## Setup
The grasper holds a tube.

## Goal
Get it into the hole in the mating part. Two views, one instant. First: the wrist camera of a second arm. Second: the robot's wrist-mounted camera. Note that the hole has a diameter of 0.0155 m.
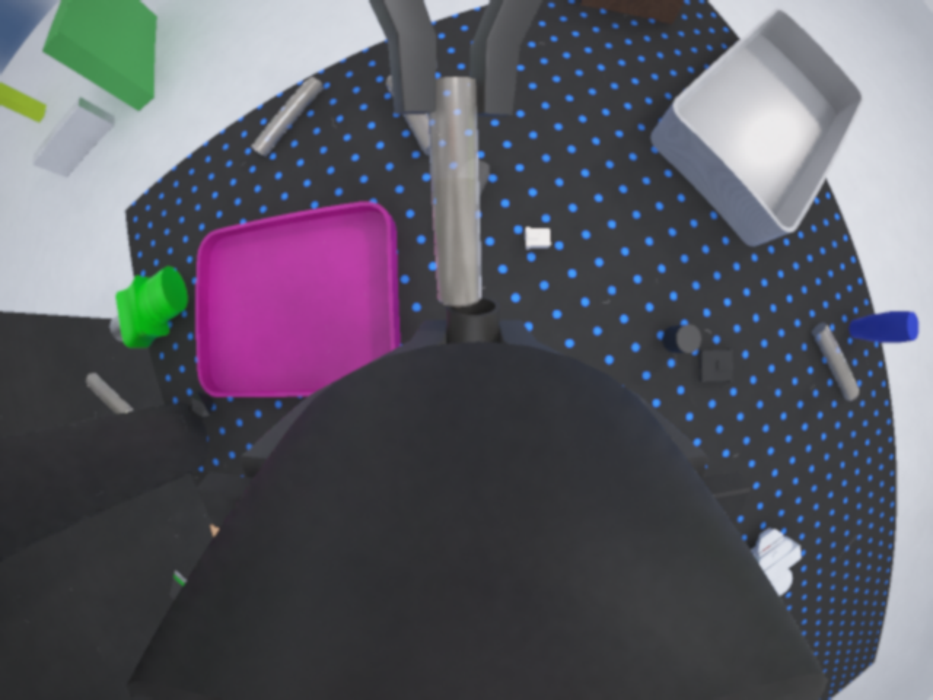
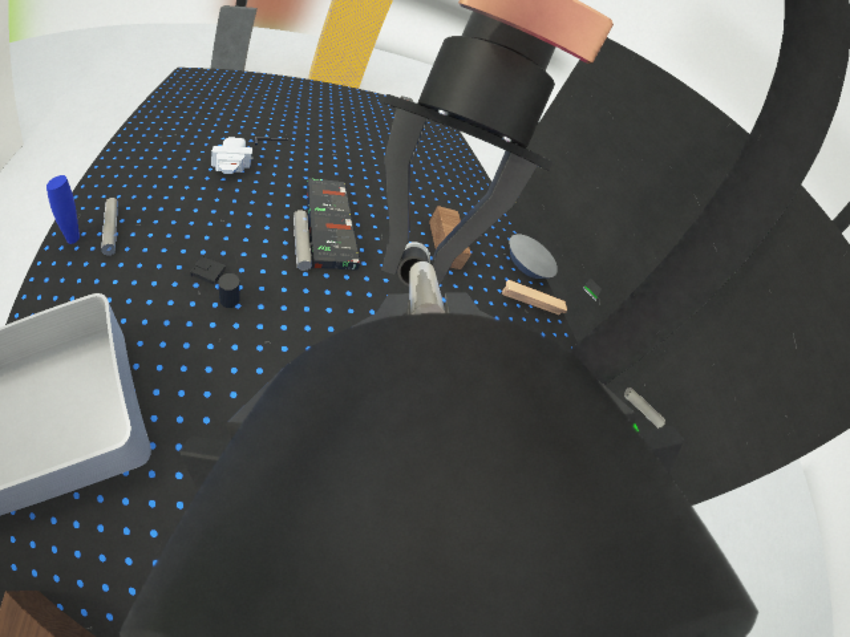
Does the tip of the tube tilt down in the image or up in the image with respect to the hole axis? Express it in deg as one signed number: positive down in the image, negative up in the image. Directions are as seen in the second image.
-1

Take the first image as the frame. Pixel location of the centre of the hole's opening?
[473, 305]

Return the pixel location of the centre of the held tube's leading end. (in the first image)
[459, 299]

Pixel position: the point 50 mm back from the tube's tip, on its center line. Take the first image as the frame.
[453, 146]

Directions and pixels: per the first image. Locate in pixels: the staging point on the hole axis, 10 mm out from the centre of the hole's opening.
[473, 278]

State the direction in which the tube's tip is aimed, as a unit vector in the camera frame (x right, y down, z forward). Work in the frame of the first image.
[0.03, 0.88, 0.48]

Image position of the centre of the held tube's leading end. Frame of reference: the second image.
[422, 273]

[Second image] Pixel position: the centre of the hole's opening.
[413, 271]

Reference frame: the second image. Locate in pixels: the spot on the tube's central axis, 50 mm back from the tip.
[426, 302]

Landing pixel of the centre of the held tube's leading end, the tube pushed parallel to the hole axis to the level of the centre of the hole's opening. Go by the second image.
[422, 271]

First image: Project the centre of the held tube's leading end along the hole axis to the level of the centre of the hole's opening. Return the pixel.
[459, 307]

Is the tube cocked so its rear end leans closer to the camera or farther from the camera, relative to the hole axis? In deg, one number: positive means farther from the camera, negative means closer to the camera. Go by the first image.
1
